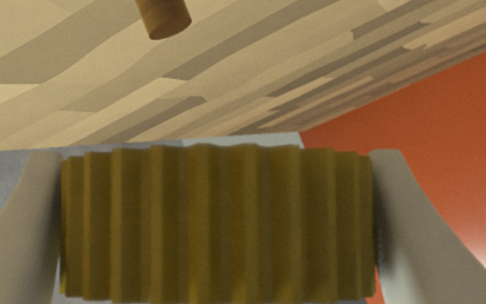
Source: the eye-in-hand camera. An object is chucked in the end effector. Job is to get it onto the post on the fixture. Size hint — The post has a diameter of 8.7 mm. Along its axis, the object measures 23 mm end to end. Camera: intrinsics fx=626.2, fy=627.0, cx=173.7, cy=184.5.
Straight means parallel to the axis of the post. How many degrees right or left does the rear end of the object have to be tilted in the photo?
21° right.

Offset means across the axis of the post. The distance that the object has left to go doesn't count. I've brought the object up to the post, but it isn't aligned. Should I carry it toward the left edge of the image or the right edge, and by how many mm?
The right edge, 2 mm

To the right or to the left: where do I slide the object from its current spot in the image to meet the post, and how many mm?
To the right, 2 mm
